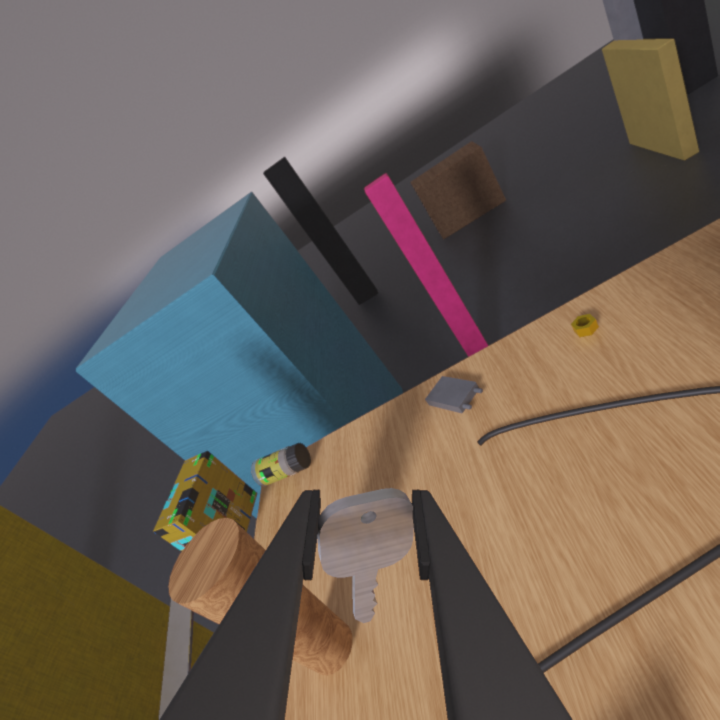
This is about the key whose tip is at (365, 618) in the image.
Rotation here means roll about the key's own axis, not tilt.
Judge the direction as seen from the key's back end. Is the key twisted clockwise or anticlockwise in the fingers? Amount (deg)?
anticlockwise, 17°
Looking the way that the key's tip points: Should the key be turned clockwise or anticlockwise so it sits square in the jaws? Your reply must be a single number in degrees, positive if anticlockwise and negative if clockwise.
-17
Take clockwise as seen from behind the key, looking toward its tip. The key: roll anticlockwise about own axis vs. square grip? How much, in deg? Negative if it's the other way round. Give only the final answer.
17
